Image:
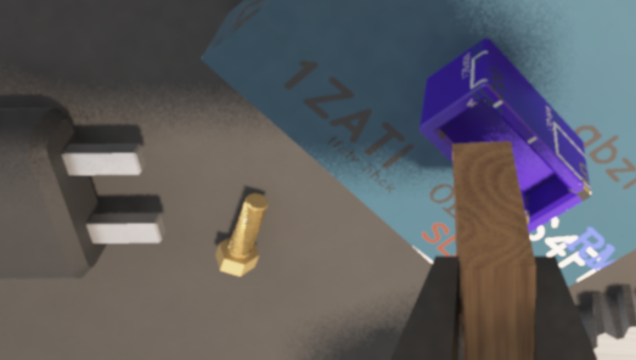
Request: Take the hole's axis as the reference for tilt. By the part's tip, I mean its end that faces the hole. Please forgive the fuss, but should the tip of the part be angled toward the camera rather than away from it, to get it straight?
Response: Yes
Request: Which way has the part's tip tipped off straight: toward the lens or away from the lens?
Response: Away from the lens, by 4°.
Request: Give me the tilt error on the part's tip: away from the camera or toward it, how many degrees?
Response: Away from the camera, 4°
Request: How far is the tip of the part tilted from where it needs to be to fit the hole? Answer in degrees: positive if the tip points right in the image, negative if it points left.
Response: -5°
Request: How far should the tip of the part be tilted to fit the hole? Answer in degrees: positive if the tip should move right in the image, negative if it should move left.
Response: +5°
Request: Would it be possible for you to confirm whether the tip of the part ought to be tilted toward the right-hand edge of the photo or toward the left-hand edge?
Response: It ought to be tilted toward the right-hand edge.
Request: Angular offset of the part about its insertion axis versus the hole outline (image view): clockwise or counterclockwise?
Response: clockwise
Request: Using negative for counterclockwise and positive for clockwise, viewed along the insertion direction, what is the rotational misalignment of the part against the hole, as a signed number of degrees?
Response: +38°
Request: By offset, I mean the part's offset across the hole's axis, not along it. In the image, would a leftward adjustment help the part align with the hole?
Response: No
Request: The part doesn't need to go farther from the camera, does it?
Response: No, it doesn't.
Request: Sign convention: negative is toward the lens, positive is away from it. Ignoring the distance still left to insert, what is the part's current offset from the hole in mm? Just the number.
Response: 3.4
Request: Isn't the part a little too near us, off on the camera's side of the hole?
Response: No
